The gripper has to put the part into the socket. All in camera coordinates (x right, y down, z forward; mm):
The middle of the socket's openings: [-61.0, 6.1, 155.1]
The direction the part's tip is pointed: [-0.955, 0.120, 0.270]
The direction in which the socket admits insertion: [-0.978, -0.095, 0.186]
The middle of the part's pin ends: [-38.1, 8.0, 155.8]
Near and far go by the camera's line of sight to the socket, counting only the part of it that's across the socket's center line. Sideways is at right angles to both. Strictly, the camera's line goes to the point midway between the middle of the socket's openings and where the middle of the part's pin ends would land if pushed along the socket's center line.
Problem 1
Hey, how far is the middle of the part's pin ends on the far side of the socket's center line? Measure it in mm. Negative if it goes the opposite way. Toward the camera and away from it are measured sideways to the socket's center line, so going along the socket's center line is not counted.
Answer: +4.9

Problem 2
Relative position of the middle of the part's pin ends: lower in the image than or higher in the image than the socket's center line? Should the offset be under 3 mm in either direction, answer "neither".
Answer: neither

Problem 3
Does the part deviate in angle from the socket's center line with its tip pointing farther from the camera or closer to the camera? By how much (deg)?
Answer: Farther, 6°

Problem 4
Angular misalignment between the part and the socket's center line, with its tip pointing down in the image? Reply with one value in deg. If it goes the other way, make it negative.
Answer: +12
